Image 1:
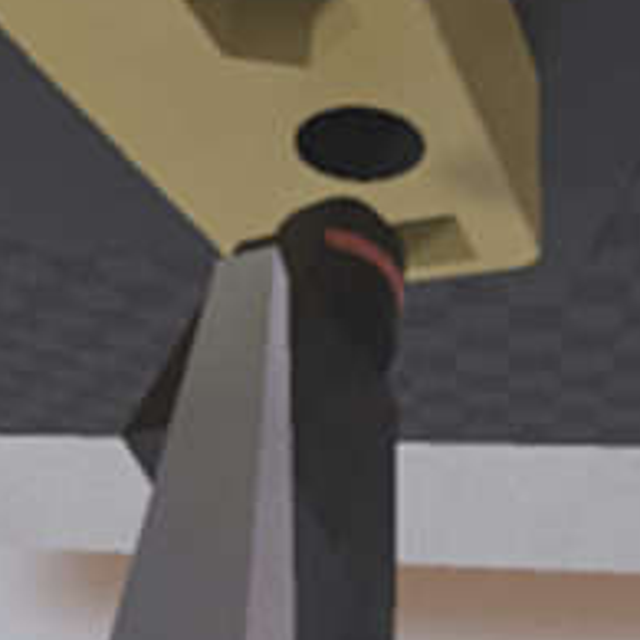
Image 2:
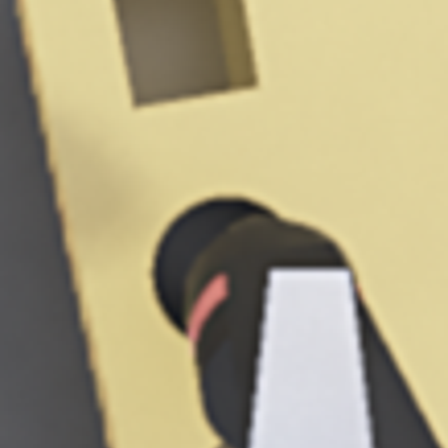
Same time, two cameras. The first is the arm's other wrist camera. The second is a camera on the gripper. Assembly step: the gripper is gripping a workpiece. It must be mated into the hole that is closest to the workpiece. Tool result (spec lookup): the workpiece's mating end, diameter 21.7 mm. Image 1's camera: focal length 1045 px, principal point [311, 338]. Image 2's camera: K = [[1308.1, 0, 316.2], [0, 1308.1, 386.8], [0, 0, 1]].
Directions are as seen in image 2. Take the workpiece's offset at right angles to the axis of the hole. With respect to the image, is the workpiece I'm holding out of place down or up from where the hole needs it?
up
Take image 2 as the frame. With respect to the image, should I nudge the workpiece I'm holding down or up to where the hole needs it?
down
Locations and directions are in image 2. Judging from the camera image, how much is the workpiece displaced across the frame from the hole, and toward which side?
2.3 mm toward the right
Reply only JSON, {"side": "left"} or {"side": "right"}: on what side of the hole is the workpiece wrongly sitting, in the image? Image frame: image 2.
{"side": "right"}
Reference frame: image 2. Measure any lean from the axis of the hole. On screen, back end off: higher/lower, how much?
Lower, 26°
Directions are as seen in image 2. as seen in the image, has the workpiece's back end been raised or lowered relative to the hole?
it's been lowered.
